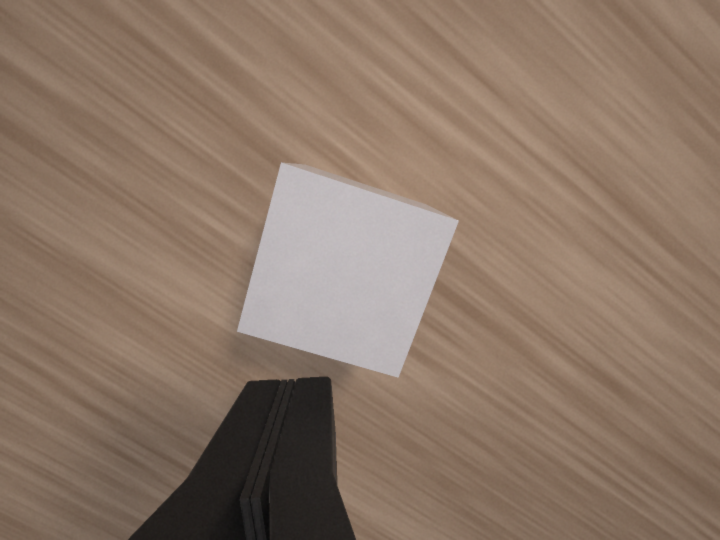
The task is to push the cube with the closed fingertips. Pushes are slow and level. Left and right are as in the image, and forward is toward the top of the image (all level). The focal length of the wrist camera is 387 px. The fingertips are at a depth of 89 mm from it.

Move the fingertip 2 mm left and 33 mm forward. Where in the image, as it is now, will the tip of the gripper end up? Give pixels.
(274, 268)

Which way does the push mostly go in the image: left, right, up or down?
up

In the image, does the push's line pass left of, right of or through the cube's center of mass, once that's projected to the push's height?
Left of it

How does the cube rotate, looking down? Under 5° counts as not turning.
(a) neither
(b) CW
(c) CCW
b

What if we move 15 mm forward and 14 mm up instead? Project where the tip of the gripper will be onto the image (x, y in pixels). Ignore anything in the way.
(275, 386)

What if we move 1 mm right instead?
(297, 409)
